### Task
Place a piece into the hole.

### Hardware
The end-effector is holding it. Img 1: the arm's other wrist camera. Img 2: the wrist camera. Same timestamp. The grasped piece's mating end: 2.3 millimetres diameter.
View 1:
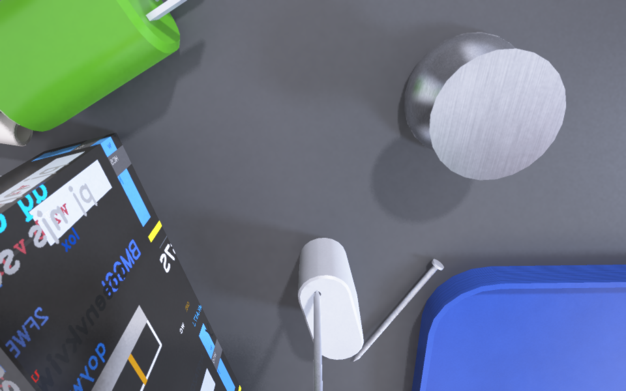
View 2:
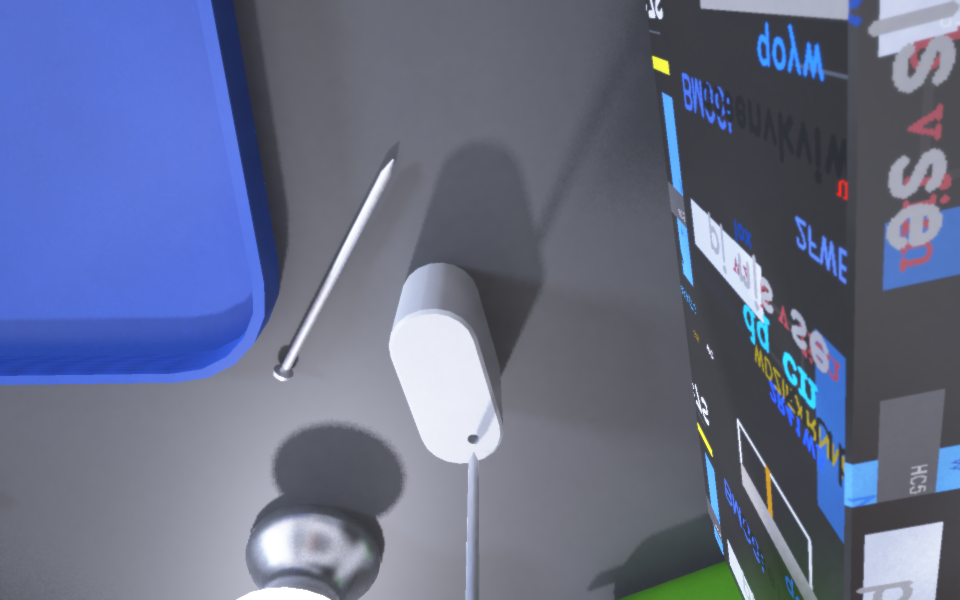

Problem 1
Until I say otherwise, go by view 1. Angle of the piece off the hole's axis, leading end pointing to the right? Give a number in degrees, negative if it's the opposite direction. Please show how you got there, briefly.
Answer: Leading end at (317, 290)
30 mm back along its center line: (317, 364)
If it were straight, that would be at (318, 363)
The difference has a component of 0.4 px to the left
At about 3.73 px/mm, that's 0.4 / 3.73 = 0.1 mm
Its back end leans asin(0.1 / 30) = 0° that way
=> 0
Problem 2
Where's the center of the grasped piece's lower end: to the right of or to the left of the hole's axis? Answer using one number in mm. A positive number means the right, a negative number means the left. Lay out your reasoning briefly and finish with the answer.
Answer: Leading end at (317, 290), hole at (317, 294)
Gap along the axis ≈ 1.2 mm
Pushed straight in, it lands at (317, 288)
Its miss has a component of 0.1 px to the left
Scale that way ≈ 2.96 px/mm
Offset = 0.1 / 2.96 = 0.0 mm
=> 0.0
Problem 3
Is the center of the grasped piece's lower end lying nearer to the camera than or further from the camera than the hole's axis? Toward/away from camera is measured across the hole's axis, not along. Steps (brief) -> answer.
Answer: View 1: leading end at (317, 290), hole at (317, 294)
View 2: leading end at (473, 452), hole at (473, 439)
Let g be the gap along the axis, d the offset away from view 1's camera, and s the offset to the right in view 1
s ≈ 0.0 mm
In view 1 it looks -1.3 mm out along the axis: 0.64 g + 0.76 d = -1.3
In view 2 it looks 2.8 mm out along the axis: 0.63 g - 0.78 d + 0.02 s = 2.8
Solving: g = 1.1 mm, d = -2.7 mm
=> nearer
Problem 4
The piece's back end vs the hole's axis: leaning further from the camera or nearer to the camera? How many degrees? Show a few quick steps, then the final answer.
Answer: Leading end at (317, 290)
30 mm back along its center line: (317, 364)
If it were straight, that would be at (318, 363)
The difference has a component of 1.3 px further from the camera
At about 2.65 px/mm, that's 1.3 / 2.65 = 0.5 mm
Its back end leans asin(0.5 / 30) = 1° that way, so its leading end points nearer to the camera
=> 1° further
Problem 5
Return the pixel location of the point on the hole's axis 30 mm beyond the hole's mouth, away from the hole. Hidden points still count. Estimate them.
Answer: (318, 367)
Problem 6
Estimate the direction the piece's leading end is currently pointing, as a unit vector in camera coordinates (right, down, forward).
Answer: [0.00, -0.46, 0.89]
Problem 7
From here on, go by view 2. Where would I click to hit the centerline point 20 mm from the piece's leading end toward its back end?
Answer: (473, 520)
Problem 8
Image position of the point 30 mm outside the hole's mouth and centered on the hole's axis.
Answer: (471, 549)
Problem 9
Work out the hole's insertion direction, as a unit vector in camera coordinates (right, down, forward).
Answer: [0.00, -0.44, 0.90]
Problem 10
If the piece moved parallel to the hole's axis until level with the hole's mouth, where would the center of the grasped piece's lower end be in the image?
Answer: (473, 448)
